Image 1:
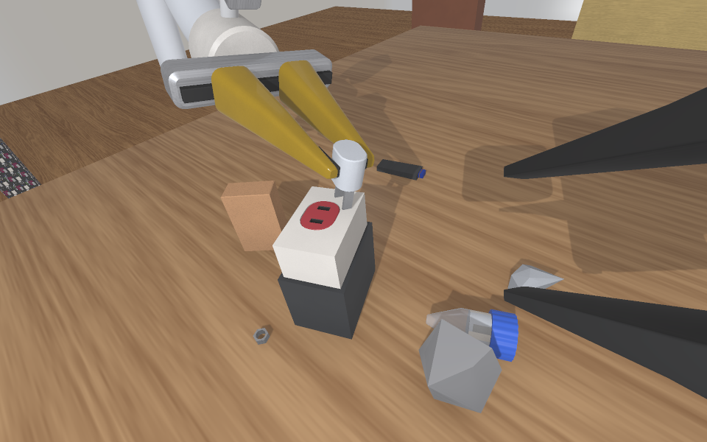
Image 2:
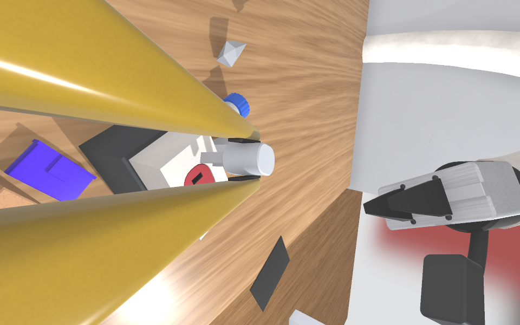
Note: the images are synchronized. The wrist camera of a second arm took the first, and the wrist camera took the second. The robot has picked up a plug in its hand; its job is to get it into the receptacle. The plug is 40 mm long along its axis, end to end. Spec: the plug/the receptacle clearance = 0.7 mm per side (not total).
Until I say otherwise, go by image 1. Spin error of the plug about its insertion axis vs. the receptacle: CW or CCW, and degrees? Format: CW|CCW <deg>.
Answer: CCW 43
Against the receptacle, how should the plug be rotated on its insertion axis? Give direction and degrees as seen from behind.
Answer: Clockwise 43°
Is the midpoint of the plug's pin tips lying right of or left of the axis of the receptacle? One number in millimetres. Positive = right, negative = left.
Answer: 16
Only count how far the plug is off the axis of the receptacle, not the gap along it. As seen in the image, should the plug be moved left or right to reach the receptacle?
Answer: Left
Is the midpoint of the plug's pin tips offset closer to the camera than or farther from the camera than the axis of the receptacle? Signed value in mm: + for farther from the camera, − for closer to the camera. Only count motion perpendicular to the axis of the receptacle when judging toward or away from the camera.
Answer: 6
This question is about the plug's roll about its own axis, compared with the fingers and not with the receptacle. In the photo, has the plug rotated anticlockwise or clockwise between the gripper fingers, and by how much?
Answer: It has rotated 10° clockwise between the fingers.
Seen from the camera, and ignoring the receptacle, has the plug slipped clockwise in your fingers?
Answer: Yes
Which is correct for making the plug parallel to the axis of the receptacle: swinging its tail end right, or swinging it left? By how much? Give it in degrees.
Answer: 12 degrees left
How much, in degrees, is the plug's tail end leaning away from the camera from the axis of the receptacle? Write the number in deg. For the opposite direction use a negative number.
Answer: -4
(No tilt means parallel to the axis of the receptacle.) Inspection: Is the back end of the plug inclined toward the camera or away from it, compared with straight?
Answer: The back end is inclined 4° toward the camera.
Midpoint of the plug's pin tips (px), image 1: (342,202)
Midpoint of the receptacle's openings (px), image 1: (320,214)
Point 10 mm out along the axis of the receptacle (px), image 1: (317,202)
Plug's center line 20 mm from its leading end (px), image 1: (346,177)
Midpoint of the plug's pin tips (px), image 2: (207,159)
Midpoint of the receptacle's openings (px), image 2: (201,186)
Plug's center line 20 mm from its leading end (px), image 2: (235,159)
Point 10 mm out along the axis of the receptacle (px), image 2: (212,189)
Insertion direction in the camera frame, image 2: [-0.82, -0.16, 0.55]
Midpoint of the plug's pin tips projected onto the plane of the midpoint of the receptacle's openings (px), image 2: (205,159)
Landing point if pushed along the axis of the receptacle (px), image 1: (342,204)
